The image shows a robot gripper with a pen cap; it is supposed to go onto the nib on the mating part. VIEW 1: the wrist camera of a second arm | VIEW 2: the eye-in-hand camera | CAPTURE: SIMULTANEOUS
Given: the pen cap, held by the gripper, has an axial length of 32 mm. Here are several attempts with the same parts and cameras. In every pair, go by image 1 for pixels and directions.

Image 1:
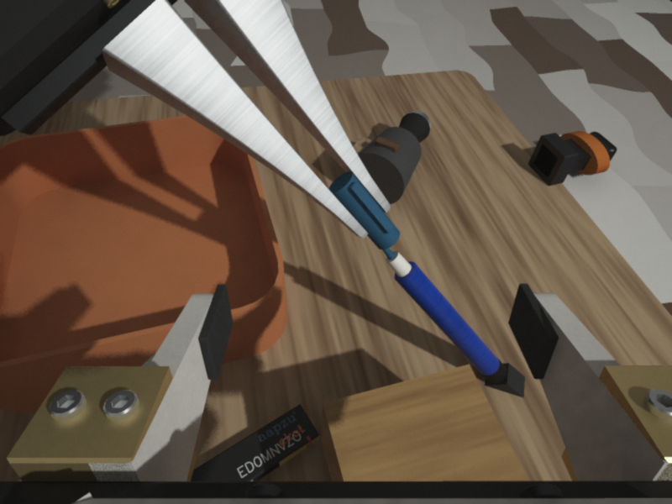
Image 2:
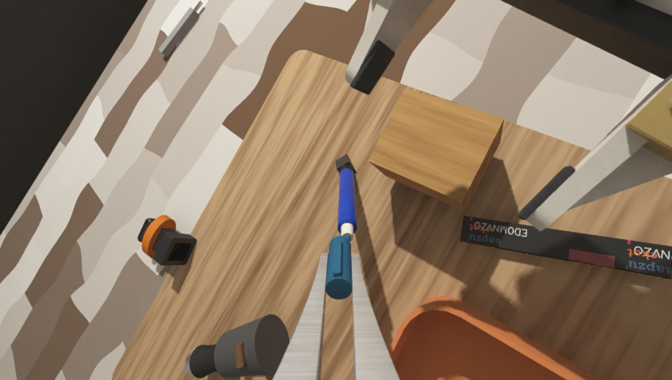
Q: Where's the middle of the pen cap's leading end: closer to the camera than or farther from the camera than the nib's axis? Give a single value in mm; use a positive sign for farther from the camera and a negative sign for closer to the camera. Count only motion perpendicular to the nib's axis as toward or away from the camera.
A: 0.8
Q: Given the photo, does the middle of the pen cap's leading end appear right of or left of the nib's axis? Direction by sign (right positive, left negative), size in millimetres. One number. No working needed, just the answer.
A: 3.5
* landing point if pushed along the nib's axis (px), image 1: (389, 240)
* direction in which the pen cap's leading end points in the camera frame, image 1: [0.60, 0.64, 0.48]

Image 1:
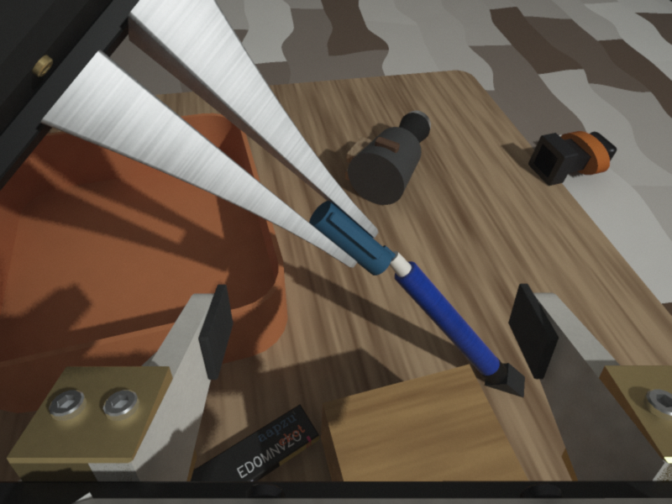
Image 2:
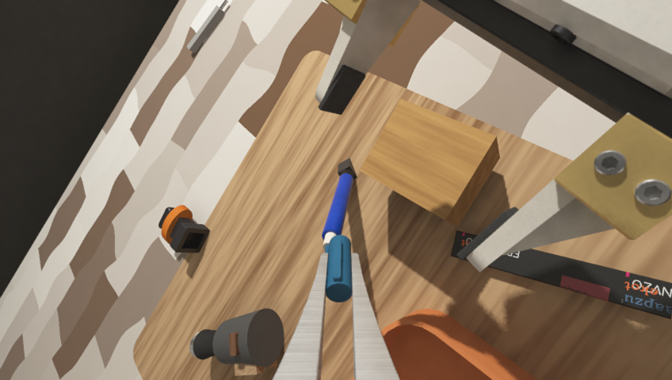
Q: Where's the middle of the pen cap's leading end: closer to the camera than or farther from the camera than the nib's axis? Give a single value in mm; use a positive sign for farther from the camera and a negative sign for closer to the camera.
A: -9.9
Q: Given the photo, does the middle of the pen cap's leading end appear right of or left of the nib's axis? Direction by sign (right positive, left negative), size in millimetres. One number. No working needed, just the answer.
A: -4.9
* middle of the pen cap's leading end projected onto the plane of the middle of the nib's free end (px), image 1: (382, 265)
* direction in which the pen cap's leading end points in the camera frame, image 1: [0.70, 0.56, 0.44]

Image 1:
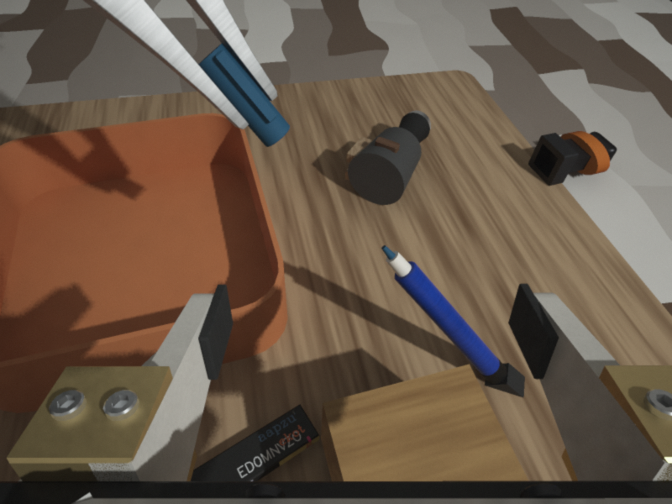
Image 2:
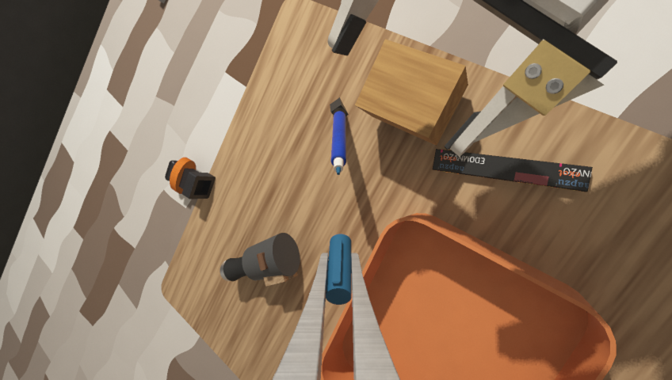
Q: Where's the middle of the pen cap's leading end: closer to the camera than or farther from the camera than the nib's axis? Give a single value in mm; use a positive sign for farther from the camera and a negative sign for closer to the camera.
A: -0.6
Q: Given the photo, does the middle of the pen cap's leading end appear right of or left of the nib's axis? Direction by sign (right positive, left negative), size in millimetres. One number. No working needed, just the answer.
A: -1.7
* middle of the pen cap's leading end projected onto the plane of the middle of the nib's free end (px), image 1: (380, 250)
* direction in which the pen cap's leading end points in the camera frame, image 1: [0.59, 0.65, 0.48]
